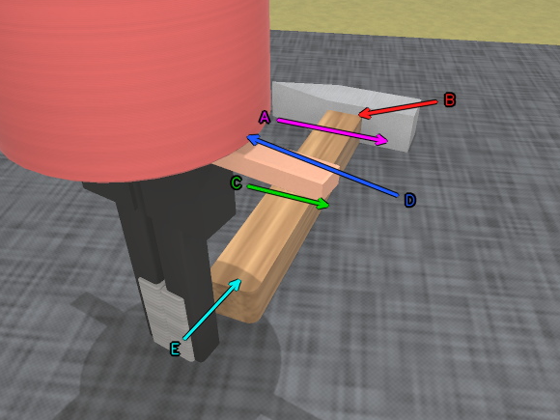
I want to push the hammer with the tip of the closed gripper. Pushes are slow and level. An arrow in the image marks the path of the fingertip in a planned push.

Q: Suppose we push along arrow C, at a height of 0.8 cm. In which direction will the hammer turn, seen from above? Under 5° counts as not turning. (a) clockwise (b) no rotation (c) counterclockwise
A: c
